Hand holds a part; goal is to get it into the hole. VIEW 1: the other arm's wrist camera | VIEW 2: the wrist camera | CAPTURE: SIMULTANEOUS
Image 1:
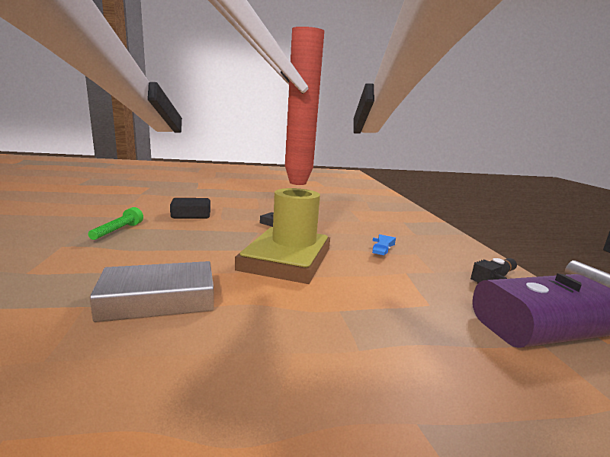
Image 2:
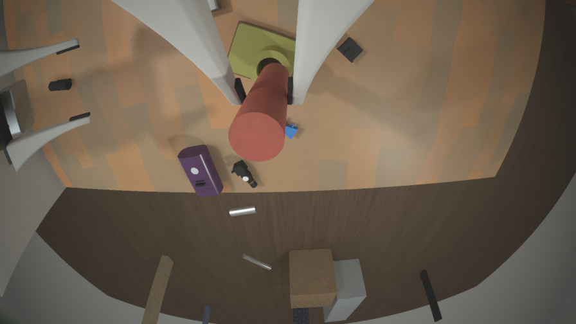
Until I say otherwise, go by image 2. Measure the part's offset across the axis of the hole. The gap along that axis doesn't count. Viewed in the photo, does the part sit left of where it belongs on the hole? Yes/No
No
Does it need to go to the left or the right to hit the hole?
left
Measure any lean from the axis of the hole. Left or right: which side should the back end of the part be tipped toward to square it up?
Right
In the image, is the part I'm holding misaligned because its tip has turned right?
Yes
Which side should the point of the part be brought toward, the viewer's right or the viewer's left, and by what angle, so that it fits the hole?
The viewer's left, 2°
